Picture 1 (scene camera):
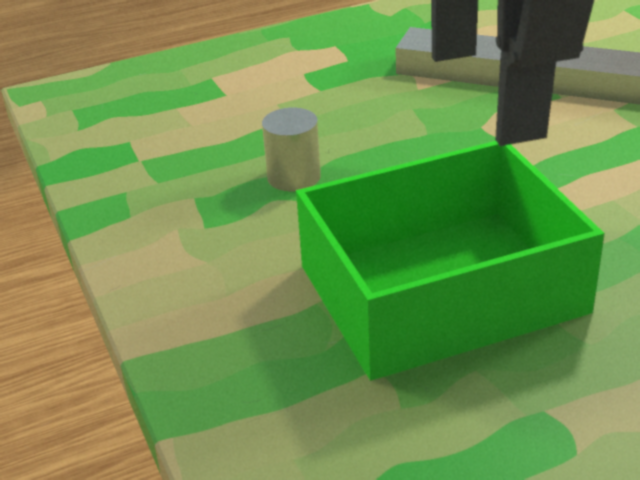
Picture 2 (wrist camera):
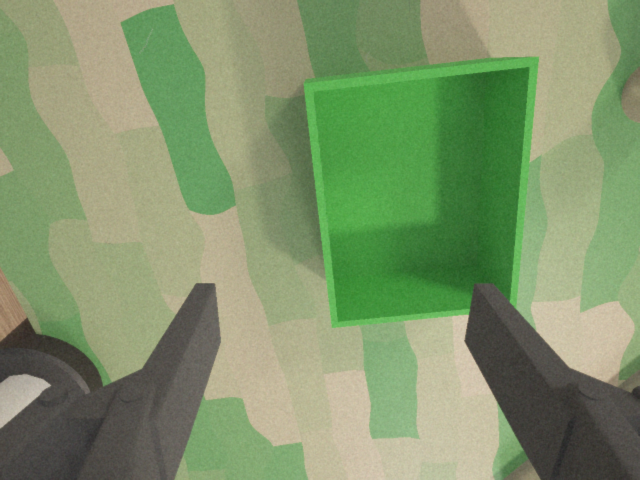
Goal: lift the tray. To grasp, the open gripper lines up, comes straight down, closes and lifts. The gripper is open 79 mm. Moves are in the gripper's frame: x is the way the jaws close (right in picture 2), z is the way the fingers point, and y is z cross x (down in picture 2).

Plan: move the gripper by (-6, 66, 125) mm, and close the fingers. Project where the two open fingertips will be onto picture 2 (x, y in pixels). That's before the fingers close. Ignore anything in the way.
(257, 293) and (379, 293)

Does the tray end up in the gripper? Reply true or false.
false

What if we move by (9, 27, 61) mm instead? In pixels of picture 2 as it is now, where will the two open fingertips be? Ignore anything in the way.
(269, 291) and (435, 291)

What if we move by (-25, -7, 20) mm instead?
(156, 265) and (382, 265)

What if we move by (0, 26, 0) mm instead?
(225, 380) and (457, 379)

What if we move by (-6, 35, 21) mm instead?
(223, 360) and (423, 360)
